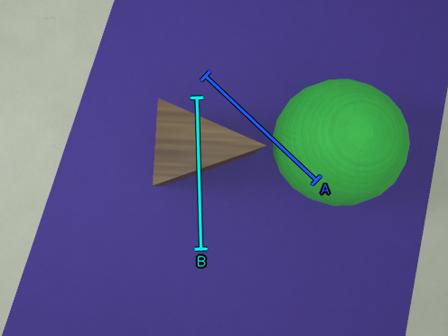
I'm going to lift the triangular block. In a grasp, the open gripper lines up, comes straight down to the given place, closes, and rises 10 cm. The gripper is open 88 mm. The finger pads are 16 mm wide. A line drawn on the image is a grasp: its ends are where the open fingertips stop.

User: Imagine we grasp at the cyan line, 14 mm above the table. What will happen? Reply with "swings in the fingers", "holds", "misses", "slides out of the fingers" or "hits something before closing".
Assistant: holds
